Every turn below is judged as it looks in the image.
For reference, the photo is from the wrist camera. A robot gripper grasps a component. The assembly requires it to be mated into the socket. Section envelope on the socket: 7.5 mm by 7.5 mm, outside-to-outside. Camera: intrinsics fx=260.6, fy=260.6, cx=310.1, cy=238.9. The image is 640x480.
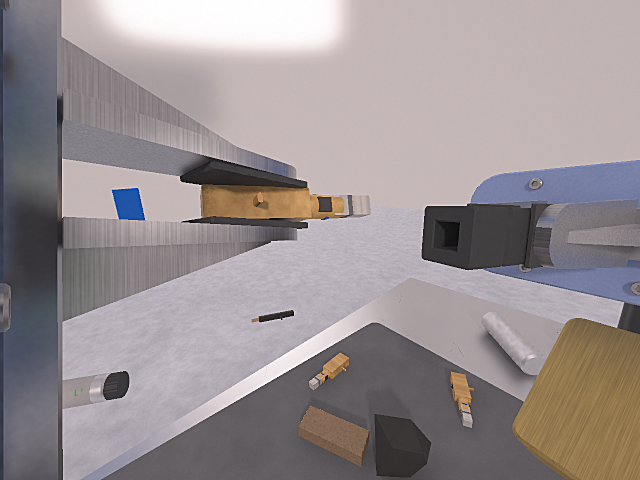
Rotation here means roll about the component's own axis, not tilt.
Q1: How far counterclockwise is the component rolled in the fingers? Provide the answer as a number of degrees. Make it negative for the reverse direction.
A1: 4
